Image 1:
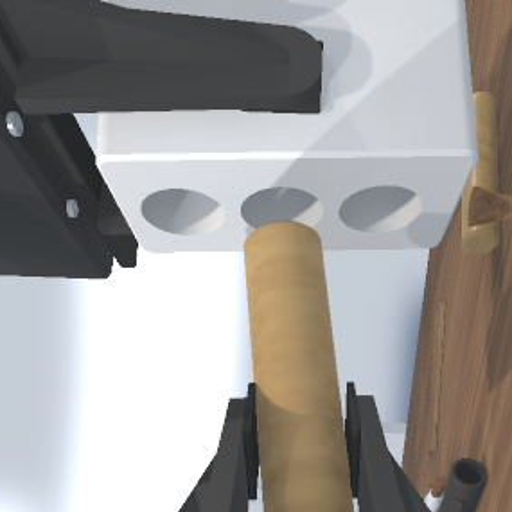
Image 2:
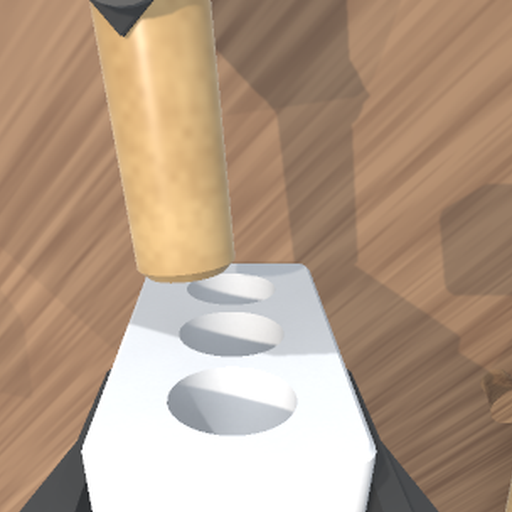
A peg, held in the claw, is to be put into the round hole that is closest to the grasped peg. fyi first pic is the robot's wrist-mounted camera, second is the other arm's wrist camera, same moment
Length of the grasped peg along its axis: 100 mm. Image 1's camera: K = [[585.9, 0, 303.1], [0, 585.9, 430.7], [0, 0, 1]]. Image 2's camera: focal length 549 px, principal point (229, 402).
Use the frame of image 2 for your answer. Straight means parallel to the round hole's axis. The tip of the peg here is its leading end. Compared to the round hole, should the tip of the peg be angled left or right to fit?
Left.
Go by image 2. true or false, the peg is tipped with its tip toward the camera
true
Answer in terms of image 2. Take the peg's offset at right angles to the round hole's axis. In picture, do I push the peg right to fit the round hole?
Yes
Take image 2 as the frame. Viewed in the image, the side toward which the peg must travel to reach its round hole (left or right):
Right
